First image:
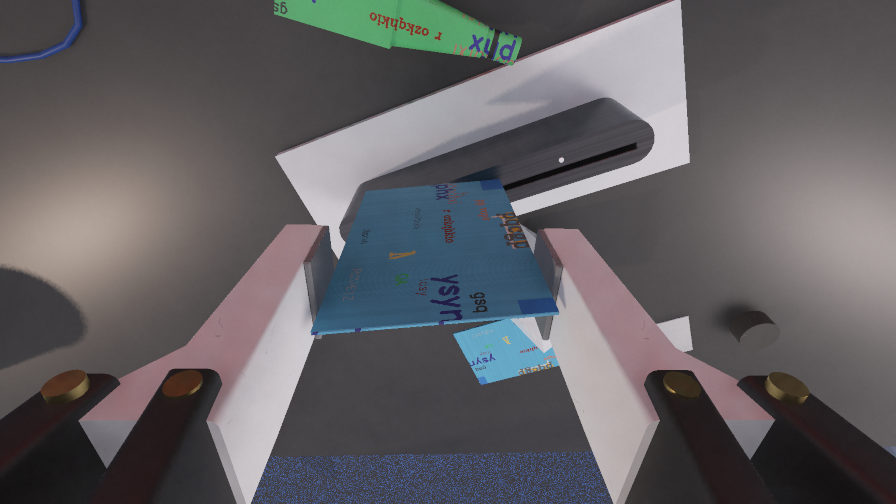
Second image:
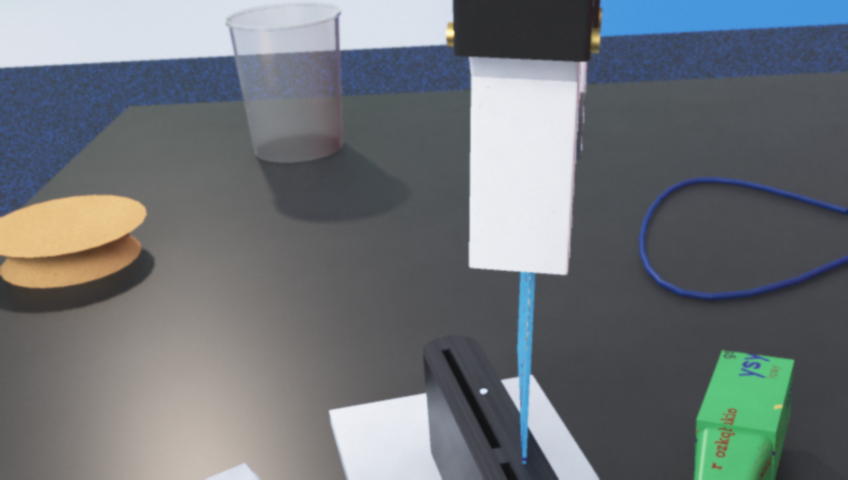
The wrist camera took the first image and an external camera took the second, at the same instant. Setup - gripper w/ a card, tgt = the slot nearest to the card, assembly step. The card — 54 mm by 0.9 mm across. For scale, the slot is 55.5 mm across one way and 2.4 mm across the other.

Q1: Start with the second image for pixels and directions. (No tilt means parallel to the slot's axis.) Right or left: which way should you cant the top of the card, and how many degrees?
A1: Left, 4 degrees

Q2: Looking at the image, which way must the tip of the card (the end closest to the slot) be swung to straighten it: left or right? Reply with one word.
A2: right

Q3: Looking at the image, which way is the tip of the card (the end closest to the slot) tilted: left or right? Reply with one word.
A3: left

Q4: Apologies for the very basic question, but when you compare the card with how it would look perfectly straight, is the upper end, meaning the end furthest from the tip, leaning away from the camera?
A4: No

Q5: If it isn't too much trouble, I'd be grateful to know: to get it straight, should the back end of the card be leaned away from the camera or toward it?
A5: Away

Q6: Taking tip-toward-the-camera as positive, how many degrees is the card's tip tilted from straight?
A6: -3 degrees

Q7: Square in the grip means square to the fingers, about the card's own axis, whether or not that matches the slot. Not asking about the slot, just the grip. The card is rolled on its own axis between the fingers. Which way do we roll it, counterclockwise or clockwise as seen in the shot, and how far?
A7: Clockwise, 7°

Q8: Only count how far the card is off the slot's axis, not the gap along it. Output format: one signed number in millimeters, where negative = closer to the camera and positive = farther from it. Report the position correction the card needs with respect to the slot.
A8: 8.0

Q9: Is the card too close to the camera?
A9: Yes.

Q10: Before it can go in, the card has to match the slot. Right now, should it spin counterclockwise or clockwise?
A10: counterclockwise

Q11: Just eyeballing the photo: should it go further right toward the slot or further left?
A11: It should go further left.

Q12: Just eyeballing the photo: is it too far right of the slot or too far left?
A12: It's too far right.

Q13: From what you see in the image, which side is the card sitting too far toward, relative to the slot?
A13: The right
